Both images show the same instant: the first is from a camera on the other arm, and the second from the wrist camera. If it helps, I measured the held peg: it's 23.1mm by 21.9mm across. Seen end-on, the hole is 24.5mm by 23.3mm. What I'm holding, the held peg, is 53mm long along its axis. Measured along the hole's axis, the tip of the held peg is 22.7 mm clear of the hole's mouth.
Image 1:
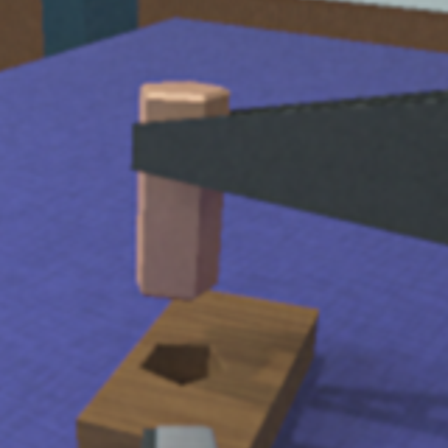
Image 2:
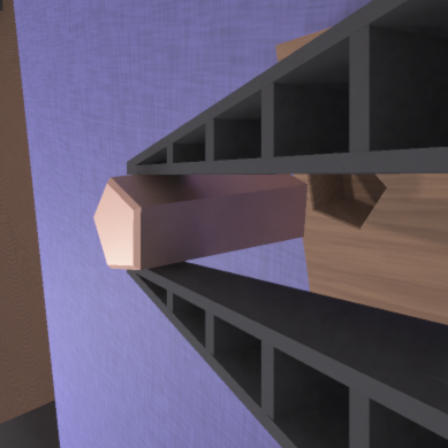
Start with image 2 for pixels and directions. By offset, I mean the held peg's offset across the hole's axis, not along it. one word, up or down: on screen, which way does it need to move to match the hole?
down
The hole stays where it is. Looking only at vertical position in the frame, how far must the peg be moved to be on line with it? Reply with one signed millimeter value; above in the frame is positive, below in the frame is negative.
-0.9 mm
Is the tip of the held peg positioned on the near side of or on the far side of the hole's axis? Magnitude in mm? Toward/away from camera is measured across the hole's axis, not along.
far side, 3.1 mm
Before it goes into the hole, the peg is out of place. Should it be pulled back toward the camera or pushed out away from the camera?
Pulled back
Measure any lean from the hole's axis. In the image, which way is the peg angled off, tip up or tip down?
Tip down
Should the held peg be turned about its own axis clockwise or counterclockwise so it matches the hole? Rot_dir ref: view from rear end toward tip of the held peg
clockwise
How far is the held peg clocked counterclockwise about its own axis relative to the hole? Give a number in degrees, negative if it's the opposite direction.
26.9
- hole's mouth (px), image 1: (183, 361)
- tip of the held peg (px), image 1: (174, 287)
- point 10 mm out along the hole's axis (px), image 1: (184, 330)
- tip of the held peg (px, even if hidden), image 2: (278, 202)
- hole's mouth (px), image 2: (341, 186)
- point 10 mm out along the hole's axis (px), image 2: (319, 193)
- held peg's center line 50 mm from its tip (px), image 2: (125, 226)
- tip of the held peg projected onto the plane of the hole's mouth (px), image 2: (331, 186)
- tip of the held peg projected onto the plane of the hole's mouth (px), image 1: (172, 359)
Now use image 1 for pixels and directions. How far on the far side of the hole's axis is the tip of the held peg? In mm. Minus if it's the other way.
1.0
